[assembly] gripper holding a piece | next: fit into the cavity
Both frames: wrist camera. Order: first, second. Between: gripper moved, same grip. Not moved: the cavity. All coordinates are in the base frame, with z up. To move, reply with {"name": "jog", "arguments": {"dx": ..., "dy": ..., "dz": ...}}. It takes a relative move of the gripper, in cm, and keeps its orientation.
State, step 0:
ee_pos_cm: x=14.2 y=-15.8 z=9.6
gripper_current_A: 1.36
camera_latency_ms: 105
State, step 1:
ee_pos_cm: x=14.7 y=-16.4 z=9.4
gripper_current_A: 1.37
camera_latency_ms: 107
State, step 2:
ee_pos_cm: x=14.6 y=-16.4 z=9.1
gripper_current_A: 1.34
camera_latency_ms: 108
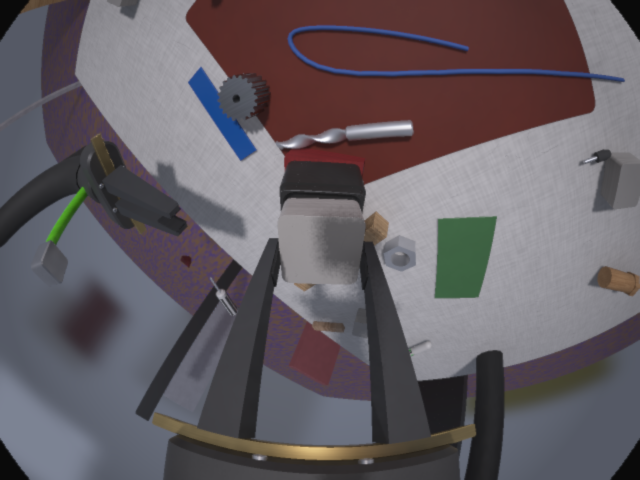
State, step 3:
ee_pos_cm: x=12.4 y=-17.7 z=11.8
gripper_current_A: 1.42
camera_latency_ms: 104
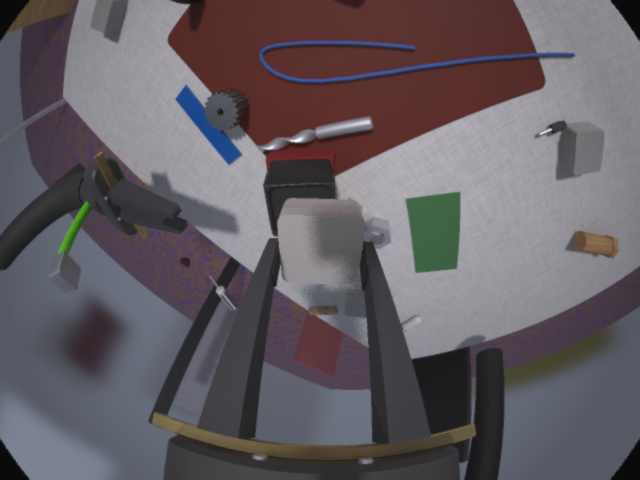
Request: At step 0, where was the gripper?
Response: x=14.2 y=-15.8 z=9.6

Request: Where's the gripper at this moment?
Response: x=12.4 y=-17.7 z=11.8
